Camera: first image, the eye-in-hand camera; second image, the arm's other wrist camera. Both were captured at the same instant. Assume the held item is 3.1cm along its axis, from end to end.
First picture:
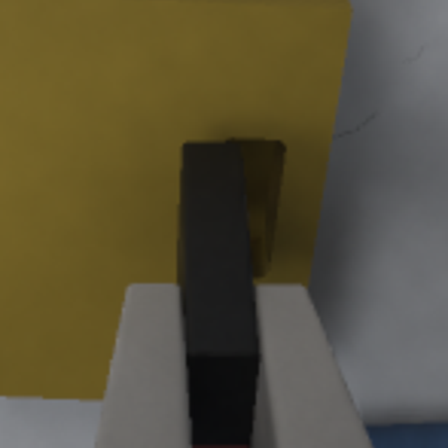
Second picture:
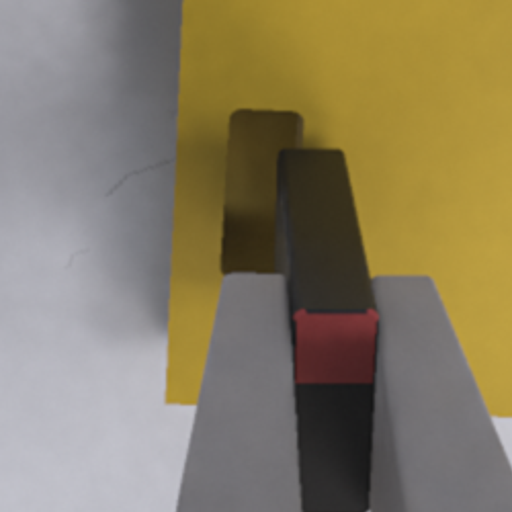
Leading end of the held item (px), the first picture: (208, 205)
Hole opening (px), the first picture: (246, 210)
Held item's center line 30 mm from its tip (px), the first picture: (217, 411)
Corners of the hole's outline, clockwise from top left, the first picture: (222, 137), (287, 140), (268, 278), (207, 276)
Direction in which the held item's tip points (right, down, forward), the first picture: [0.01, -0.56, 0.83]
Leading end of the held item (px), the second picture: (308, 236)
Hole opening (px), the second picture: (260, 196)
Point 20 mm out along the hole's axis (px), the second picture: (265, 315)
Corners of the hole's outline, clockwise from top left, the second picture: (229, 108), (305, 111), (290, 280), (219, 277)
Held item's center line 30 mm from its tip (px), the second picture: (331, 408)
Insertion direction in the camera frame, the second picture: [-0.01, -0.41, 0.91]
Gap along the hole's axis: 3 mm
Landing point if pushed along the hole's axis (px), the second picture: (307, 219)
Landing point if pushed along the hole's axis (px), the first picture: (206, 191)
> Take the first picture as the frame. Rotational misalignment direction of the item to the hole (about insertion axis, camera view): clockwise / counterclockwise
counterclockwise
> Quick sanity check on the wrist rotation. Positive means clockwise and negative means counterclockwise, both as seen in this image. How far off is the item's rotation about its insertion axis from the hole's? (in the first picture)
-2°
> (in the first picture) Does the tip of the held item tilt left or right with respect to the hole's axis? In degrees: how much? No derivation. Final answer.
Right, 1°
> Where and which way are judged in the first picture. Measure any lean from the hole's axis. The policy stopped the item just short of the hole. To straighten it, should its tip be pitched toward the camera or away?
Its tip should be pitched away from the camera.
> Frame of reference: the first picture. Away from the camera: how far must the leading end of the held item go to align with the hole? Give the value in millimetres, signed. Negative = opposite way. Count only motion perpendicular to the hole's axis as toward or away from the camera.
+4
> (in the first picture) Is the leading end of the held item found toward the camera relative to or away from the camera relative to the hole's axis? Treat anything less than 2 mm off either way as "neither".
Toward
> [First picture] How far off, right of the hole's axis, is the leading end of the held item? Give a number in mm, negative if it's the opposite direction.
-5
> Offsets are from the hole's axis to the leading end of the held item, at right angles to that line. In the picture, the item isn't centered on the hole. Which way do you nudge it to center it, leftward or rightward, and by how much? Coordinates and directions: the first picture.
Rightward, 5 mm
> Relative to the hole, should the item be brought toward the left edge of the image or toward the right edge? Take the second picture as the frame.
It should be brought toward the left edge.
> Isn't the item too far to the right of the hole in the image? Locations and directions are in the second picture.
Yes
